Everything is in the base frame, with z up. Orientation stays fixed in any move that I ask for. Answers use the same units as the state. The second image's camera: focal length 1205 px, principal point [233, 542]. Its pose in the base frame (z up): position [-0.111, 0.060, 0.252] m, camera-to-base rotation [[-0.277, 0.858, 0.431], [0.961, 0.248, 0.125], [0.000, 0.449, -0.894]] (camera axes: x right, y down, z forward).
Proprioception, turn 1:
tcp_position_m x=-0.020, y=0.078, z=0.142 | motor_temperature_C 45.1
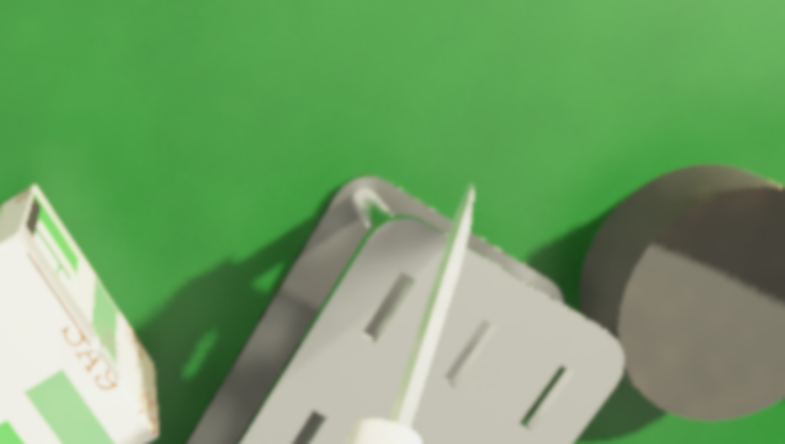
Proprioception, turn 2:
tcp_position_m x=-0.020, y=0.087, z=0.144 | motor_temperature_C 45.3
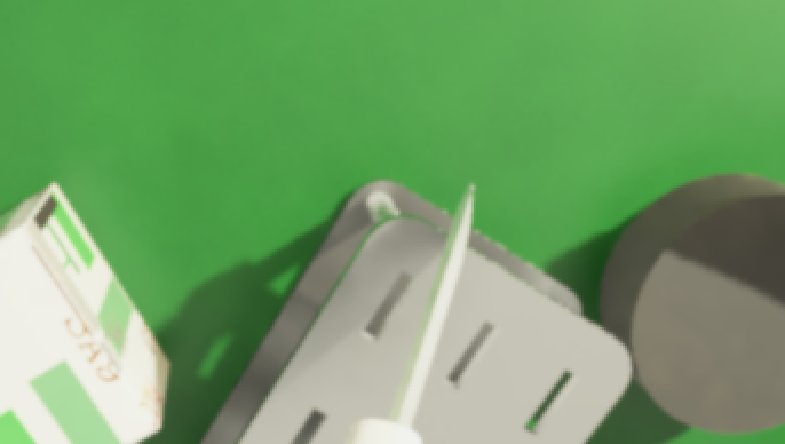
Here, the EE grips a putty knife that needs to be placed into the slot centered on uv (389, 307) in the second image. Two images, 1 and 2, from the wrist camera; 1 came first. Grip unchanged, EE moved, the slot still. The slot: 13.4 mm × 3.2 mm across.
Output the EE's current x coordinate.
-0.020
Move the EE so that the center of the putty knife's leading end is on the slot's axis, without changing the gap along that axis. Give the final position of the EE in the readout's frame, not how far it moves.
x=0.001, y=0.080, z=0.144
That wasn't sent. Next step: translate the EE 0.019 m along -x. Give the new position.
x=-0.039, y=0.087, z=0.144
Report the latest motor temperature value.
45.3 C
